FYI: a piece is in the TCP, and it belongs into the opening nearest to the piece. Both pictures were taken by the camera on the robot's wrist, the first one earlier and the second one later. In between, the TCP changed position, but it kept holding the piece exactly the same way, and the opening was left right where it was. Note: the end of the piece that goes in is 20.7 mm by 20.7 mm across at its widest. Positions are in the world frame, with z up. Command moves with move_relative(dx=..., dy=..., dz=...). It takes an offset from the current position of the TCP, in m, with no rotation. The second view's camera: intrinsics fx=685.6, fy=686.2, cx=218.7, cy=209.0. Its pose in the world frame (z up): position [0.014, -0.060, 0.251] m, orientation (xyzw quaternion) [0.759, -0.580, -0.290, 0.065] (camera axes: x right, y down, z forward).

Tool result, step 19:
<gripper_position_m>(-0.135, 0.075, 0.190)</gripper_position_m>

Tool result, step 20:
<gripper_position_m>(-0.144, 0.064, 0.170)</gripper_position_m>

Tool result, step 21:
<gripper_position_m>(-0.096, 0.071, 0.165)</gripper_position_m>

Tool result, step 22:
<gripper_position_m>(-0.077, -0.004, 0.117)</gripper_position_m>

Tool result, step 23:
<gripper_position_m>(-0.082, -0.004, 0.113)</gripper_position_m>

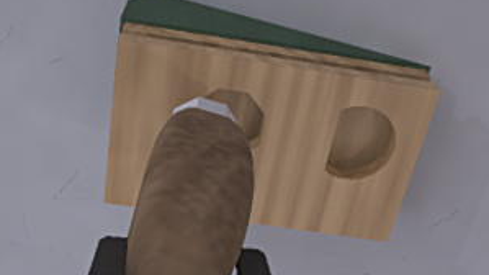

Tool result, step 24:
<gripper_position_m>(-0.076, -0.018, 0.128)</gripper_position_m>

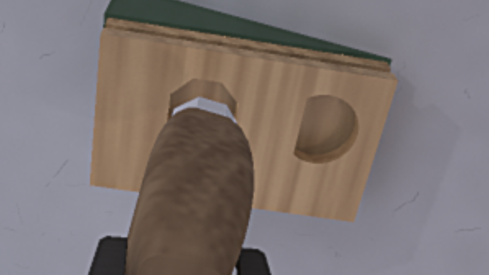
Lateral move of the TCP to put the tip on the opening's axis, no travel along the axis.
move_relative(dx=-0.008, dy=0.000, dz=0.000)
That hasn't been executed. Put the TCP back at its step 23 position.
move_relative(dx=-0.006, dy=0.014, dz=-0.015)
